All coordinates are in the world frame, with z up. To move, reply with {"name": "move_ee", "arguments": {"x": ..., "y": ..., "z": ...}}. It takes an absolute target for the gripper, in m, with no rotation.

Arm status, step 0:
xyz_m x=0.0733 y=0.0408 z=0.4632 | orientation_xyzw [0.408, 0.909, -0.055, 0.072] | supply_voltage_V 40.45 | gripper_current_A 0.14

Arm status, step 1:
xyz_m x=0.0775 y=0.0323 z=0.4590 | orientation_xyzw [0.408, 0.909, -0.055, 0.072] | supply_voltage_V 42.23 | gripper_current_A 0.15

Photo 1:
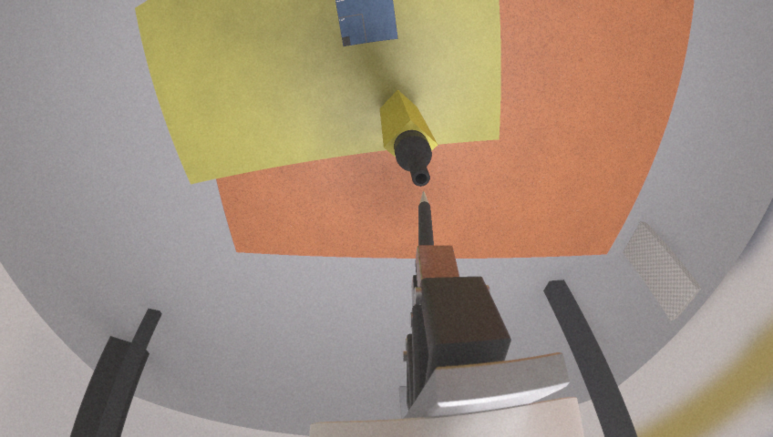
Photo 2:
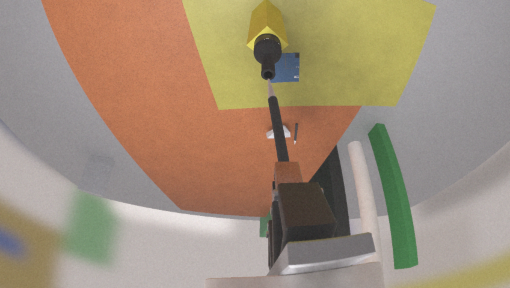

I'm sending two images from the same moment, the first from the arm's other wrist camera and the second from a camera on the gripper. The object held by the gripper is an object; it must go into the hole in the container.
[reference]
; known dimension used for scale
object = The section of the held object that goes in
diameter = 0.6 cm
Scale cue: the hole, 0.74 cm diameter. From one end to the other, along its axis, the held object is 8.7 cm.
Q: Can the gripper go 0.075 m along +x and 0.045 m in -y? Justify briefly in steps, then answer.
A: Now at x=0.0775 y=0.0323 z=0.4590
Move by x=0.0750 y=-0.0450 z=0.0000
x: 0.0775 + 0.0750 = 0.1525
y: 0.0323 - 0.0450 = -0.0127
z: 0.4590 + 0.0000 = 0.4590
Answer: {"name": "move_ee", "arguments": {"x": 0.1525, "y": -0.0127, "z": 0.4590}}
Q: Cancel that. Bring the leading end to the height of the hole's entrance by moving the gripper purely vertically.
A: {"name": "move_ee", "arguments": {"x": 0.0775, "y": 0.0323, "z": 0.4489}}
